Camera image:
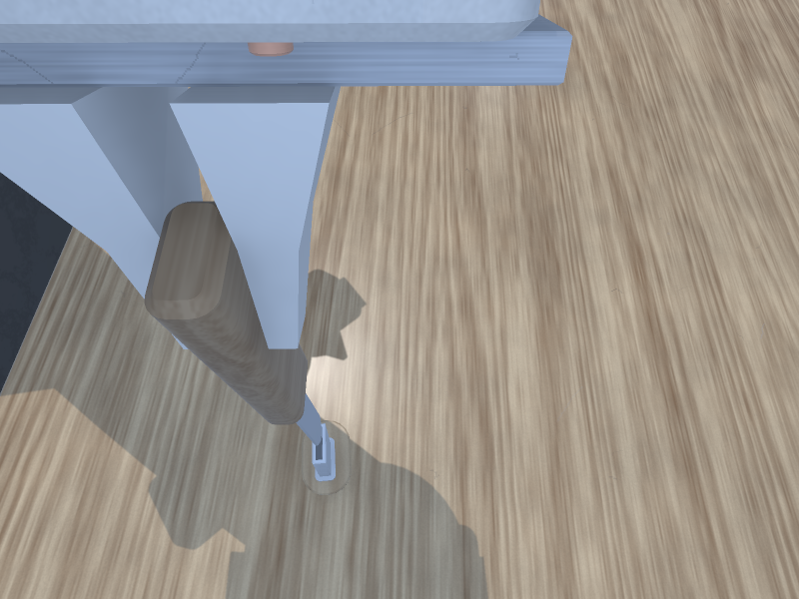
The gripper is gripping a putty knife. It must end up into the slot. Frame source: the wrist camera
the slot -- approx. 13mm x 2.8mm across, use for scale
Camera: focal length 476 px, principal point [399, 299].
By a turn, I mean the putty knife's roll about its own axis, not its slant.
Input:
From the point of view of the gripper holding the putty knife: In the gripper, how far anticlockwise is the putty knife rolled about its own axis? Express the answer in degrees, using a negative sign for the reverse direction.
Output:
0
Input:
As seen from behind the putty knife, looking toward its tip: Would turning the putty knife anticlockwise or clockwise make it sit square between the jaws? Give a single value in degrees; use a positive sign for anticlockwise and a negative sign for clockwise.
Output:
0
